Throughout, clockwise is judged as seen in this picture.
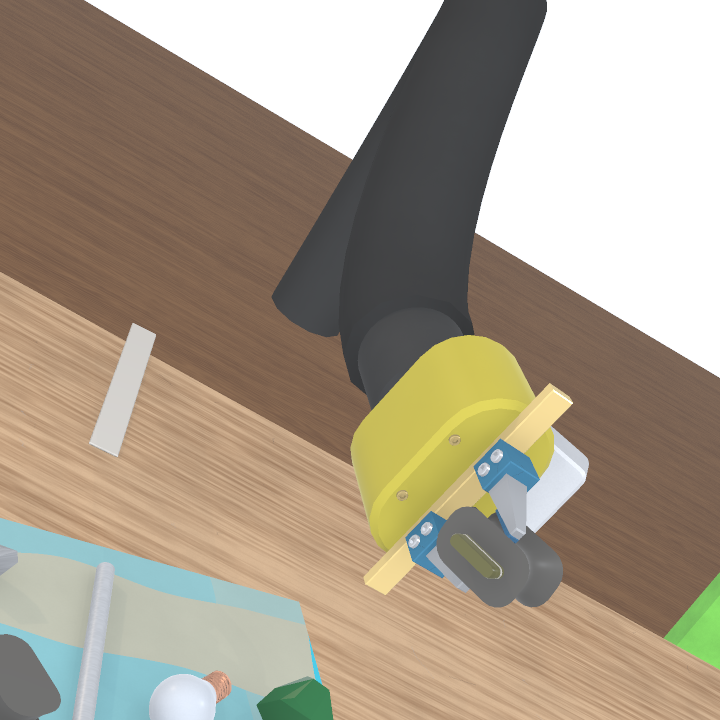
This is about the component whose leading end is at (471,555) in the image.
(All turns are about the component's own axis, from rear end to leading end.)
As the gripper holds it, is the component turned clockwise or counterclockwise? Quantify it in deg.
Counterclockwise, 9°
